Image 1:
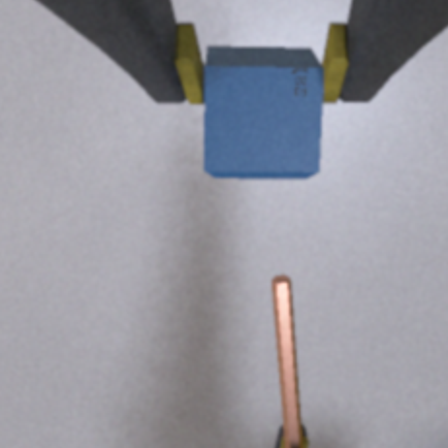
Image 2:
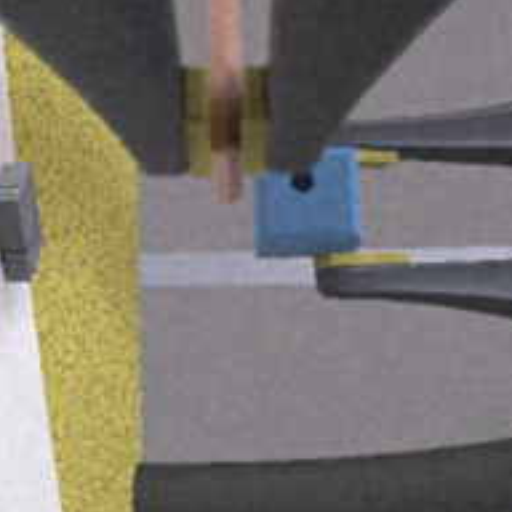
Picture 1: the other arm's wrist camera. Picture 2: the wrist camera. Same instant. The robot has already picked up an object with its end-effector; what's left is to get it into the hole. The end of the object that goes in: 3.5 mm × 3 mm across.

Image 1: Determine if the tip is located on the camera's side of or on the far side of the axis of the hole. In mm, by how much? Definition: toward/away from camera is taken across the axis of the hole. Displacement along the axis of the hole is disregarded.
Far side, 12.8 mm

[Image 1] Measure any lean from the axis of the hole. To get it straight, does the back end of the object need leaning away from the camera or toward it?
Toward the camera

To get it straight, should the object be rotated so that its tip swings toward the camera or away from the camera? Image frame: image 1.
Away from the camera

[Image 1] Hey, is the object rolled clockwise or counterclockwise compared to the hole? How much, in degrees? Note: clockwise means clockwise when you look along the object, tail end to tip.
Can't tell exactly from this view: somewhere between 24° clockwise and 5° counterclockwise. A closer look or another angle would help.

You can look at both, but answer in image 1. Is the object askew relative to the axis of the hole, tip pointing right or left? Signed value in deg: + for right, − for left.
-6

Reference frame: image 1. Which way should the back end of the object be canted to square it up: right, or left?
It should be canted left.
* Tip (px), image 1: [281, 278]
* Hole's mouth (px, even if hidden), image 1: [245, 161]
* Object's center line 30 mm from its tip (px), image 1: [291, 414]
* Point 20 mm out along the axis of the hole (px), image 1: [242, 284]
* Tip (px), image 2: [230, 191]
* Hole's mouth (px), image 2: [302, 181]
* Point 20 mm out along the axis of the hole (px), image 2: [314, 149]
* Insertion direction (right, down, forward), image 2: [-0.04, 0.25, 0.97]
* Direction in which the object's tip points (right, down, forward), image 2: [-0.01, 0.15, 0.99]
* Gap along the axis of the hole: 25.0 mm
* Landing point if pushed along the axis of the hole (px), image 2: [227, 226]
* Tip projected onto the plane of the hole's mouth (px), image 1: [285, 139]
